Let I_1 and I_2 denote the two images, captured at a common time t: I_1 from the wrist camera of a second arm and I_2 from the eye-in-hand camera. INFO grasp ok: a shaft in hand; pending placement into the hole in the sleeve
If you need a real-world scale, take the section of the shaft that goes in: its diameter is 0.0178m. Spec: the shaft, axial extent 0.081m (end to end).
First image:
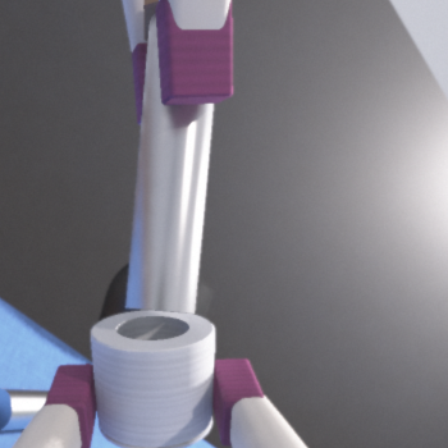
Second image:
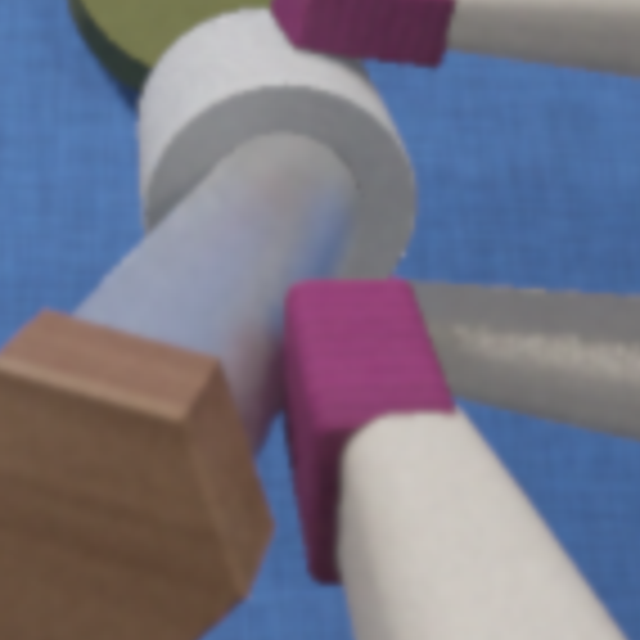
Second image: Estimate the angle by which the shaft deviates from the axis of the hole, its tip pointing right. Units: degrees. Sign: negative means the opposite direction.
+13

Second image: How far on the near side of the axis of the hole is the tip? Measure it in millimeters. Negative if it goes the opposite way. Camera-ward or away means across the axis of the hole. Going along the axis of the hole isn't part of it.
+2.0

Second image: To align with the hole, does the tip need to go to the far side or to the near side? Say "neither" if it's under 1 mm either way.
far side

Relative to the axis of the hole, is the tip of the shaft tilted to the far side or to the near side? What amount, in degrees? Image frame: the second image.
14° to the far side

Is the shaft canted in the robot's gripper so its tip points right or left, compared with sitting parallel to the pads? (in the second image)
right
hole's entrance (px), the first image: (152, 327)
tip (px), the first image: (160, 310)
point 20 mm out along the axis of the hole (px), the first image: (150, 249)
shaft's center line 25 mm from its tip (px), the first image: (168, 213)
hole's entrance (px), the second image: (280, 211)
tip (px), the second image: (284, 210)
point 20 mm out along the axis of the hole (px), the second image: (300, 292)
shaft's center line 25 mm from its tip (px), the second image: (240, 274)
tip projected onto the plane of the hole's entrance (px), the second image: (280, 195)
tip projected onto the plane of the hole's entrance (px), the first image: (160, 326)

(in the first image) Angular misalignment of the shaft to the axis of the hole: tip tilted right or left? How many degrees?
6° left

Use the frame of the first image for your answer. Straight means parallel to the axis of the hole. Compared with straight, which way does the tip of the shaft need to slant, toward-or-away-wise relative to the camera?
Away from the camera
